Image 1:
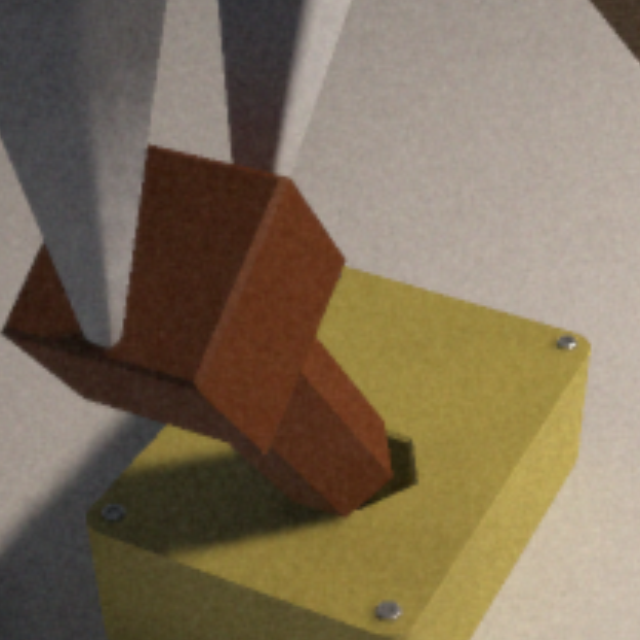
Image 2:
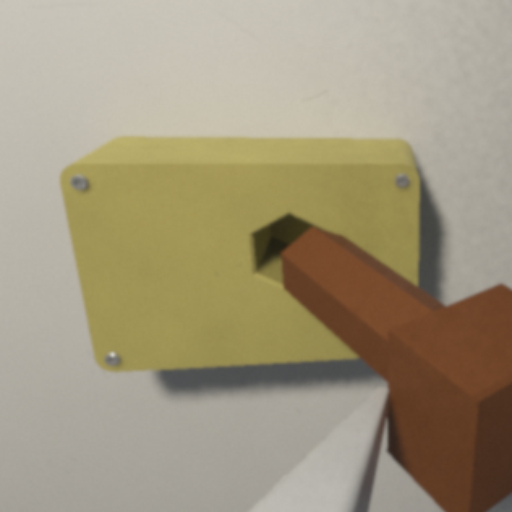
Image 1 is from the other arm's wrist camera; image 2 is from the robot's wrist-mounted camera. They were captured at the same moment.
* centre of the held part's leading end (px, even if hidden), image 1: (339, 461)
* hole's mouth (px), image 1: (354, 462)
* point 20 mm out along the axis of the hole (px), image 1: (353, 386)
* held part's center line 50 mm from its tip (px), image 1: (249, 367)
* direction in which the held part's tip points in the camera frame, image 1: [0.24, 0.30, 0.92]
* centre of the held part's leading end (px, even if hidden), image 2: (313, 260)
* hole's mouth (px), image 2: (292, 254)
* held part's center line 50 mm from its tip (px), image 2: (407, 334)
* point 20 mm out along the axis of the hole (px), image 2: (283, 283)
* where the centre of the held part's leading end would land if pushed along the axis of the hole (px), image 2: (315, 253)
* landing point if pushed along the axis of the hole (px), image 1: (339, 484)
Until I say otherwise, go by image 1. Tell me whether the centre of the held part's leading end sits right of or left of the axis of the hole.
left
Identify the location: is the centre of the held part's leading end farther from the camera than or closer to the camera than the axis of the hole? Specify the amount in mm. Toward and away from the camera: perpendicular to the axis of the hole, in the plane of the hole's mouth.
closer, 6.5 mm
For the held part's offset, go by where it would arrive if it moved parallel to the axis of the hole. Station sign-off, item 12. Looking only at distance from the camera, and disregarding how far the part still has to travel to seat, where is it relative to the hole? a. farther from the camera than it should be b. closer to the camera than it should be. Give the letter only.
b
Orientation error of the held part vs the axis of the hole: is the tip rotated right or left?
right
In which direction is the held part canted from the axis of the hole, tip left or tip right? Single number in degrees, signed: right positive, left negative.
17
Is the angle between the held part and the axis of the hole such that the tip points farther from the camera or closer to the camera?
farther
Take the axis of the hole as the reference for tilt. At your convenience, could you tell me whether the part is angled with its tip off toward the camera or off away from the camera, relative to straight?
Away
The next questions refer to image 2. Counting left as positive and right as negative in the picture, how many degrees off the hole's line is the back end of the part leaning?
-33°
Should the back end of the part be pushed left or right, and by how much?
Left, 33°
